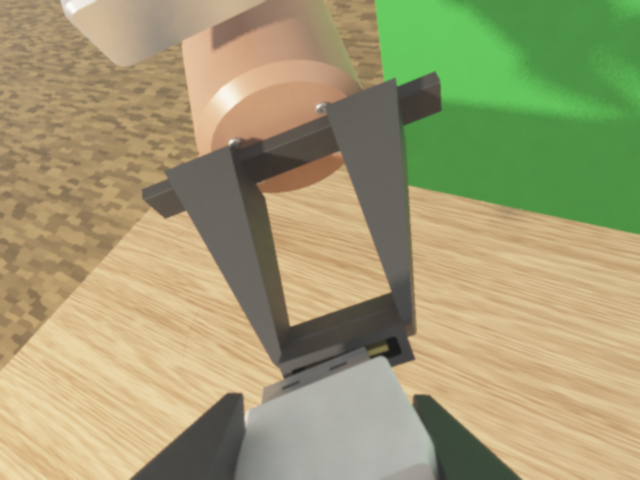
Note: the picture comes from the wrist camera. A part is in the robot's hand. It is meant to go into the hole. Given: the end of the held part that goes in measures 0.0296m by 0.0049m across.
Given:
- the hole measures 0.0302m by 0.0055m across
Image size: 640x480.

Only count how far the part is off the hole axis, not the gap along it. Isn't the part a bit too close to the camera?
No

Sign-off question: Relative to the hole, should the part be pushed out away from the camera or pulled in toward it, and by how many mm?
In toward the camera, 3 mm

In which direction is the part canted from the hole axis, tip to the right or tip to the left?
Left

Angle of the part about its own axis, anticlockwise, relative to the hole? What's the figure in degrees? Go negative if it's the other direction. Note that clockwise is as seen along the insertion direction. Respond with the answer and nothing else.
1

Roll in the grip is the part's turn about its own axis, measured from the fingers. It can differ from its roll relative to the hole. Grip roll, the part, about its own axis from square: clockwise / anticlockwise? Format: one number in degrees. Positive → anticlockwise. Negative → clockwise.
22

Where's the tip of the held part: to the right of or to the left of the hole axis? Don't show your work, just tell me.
Left

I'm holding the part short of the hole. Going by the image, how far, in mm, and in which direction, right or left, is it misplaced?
8 mm, left

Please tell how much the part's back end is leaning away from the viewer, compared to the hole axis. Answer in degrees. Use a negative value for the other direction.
-3

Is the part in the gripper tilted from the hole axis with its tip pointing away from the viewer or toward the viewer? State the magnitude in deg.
Away, 3 deg
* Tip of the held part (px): (316, 374)
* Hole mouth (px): (345, 362)
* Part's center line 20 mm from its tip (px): (322, 412)
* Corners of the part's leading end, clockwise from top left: (261, 387), (364, 346), (371, 362), (269, 403)
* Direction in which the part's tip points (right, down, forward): [-0.06, -0.15, 0.99]
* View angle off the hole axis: 25 deg
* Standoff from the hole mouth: 2 mm
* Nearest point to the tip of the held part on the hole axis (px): (346, 365)
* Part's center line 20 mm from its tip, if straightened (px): (311, 416)
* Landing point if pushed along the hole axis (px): (317, 371)
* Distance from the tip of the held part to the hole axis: 8 mm
